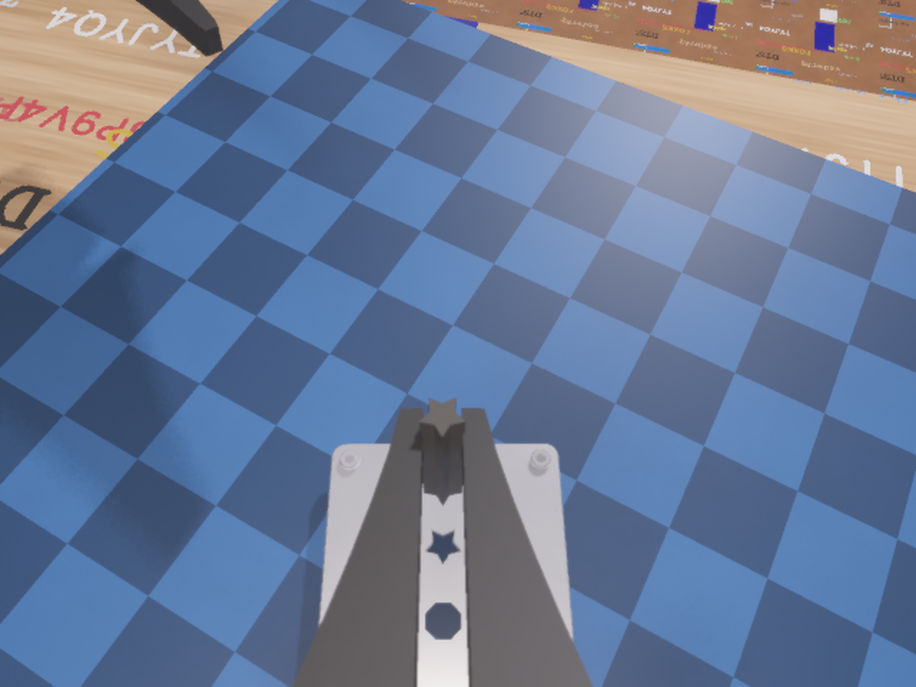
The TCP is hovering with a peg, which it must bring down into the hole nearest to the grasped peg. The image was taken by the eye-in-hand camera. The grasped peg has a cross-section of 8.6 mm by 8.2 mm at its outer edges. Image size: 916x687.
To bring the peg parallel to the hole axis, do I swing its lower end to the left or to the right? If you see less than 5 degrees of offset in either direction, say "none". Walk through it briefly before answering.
Lower end at [442, 487]
30 mm back along its center line: [442, 431]
If it were straight, that would be at [442, 432]
The difference has a component of 0.4 px to the left
At about 5.17 px/mm, that's 0.4 / 5.17 = 0.1 mm
Its back end leans asin(0.1 / 30) = 0° that way
Answer: none
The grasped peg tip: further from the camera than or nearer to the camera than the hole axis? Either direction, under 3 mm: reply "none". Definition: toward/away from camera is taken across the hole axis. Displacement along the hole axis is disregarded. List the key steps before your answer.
Lower end at [442, 487], hole at [443, 545]
Gap along the axis ≈ 44.6 mm
Pushed straight in, it lands at [442, 544]
Its miss has a component of 0.3 px further from the camera
Scale that way ≈ 3.59 px/mm
Offset = 0.3 / 3.59 = 0.1 mm
Answer: none
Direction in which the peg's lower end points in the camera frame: [-0.01, 0.52, 0.85]
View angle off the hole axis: 16 degrees
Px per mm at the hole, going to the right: 3.6
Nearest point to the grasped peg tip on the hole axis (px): [443, 487]
